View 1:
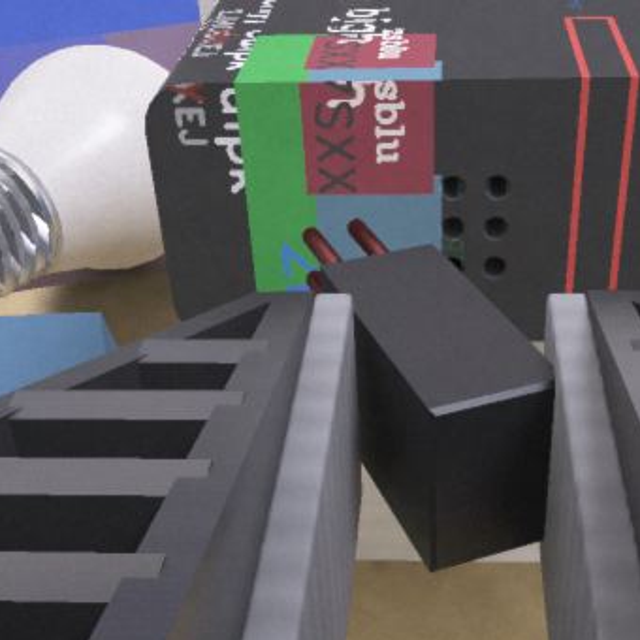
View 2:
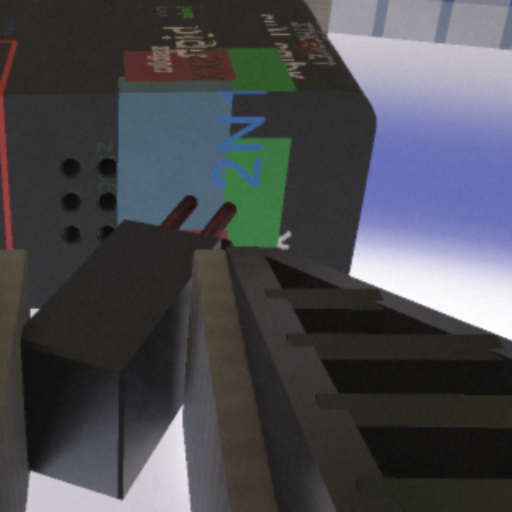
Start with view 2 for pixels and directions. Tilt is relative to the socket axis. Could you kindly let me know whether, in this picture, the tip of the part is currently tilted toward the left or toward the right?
The tip is tilted toward the right.
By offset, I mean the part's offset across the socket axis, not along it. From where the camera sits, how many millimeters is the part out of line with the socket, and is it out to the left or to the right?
10.5 mm, to the right
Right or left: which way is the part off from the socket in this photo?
It's off to the right.
